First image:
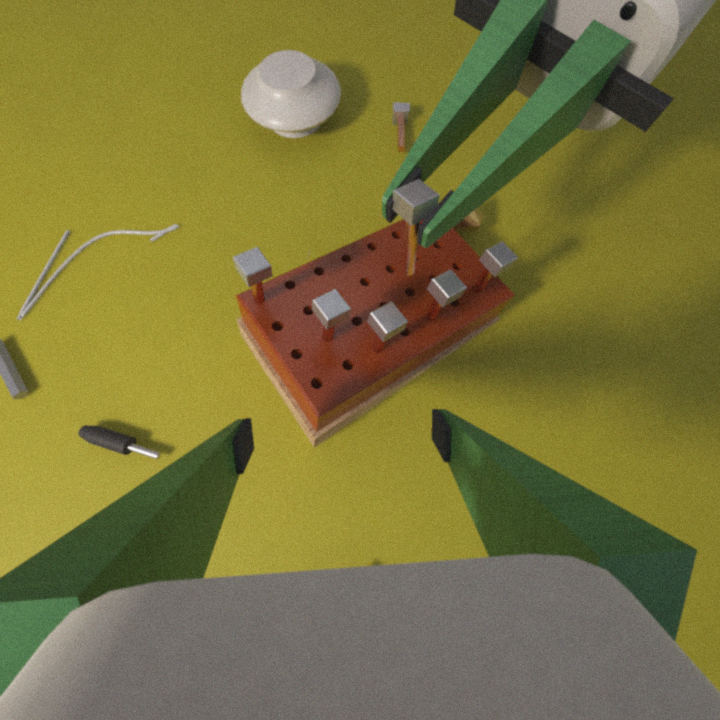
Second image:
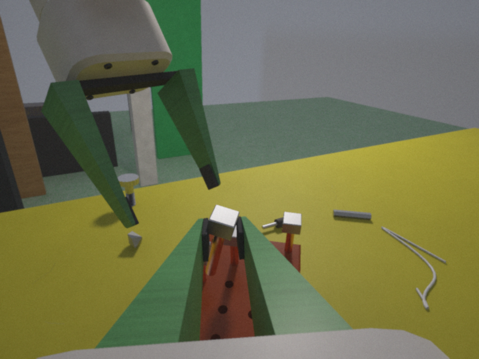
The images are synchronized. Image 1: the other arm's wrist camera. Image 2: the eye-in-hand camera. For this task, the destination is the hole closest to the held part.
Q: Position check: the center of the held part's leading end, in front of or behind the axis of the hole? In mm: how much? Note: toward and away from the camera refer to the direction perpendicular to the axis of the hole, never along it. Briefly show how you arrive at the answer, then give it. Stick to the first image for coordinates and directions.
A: The first image: tip at [408, 271], hole at [384, 306]
The second image: tip at [210, 271], hole at [222, 309]
Let g be the gap along the axis, d the offset away from the first image's camera, and s the offset to the right in the first image
s ≈ 5.0 mm
In the first image it looks 18.0 mm out along the axis: 0.57 g + 0.82 d - 0.02 s = 18.0
In the second image it looks 18.4 mm out along the axis: 0.54 g - 0.79 d - 0.29 s = 18.4
Solving: g = 34.2 mm, d = -1.7 mm
Answer: in front, 1.7 mm
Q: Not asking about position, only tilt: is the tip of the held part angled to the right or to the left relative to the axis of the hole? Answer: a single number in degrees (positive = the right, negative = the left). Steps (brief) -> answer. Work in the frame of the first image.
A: Tip at [408, 271]
30 mm back along its center line: [414, 212]
If it were straight, that would be at [428, 220]
The difference has a component of 16.4 px to the left
At about 2.69 px/mm, that's 16.4 / 2.69 = 6.1 mm
Its tail end leans asin(6.1 / 30) = 12° that way, so its tip points to the right
Answer: 12
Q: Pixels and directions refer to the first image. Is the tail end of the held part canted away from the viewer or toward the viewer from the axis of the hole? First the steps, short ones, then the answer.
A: If it were straight, the held part would be seen about 41° from end-on
It's seen about 46° from end-on
Its tail end leans 46 - 41 = 5° away from the viewer, so its tip points toward the viewer
Answer: away
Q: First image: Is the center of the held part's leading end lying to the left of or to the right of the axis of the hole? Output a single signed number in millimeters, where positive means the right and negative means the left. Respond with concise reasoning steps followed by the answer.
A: Tip at [408, 271], hole at [384, 306]
Gap along the axis ≈ 34.1 mm
Pushed straight in, it lands at [392, 312]
Its miss has a component of 9.5 px to the right
Scale that way ≈ 1.91 px/mm
Offset = 9.5 / 1.91 = 5.0 mm
Answer: 5.0
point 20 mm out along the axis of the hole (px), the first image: [392, 283]
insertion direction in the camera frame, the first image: [-0.15, 0.40, 0.90]
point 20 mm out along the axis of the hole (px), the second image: [221, 287]
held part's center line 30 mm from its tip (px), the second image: [221, 229]
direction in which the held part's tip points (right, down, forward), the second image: [-0.21, 0.82, 0.53]
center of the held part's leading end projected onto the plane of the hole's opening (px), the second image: [213, 310]
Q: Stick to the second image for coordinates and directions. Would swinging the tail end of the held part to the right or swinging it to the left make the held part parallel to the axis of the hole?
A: left
